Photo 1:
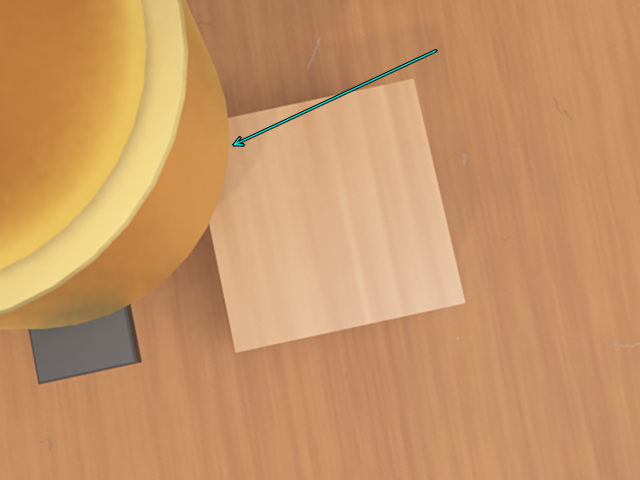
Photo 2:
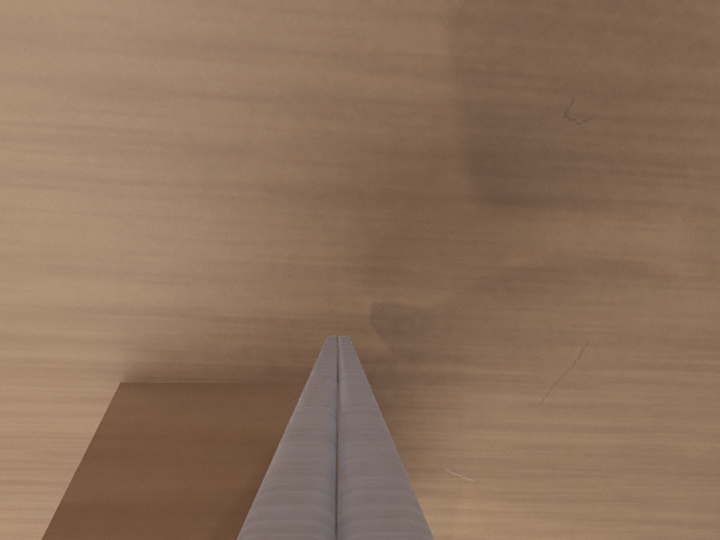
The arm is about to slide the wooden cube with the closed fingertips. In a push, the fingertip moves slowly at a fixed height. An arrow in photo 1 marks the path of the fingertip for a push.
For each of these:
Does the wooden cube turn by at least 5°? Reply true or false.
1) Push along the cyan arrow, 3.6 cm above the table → true
